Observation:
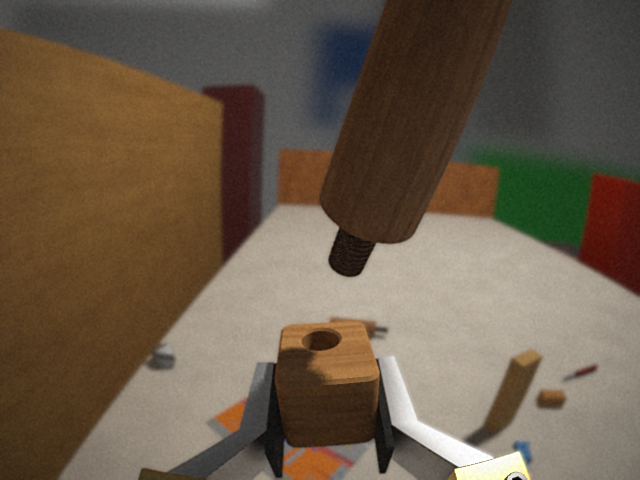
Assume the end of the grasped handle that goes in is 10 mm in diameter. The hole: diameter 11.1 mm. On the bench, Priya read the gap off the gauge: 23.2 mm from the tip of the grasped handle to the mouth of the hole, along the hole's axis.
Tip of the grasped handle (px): (345, 264)
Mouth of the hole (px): (320, 338)
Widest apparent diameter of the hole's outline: 38 px
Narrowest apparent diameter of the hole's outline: 20 px
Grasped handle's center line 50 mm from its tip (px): (423, 71)
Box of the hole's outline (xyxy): [301, 328, 339, 349]
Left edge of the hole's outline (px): (301, 339)
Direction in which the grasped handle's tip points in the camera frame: [-0.24, 0.73, 0.65]
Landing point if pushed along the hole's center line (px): (346, 340)
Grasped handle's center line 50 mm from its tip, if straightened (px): (337, 65)
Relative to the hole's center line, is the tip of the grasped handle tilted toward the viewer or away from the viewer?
Away
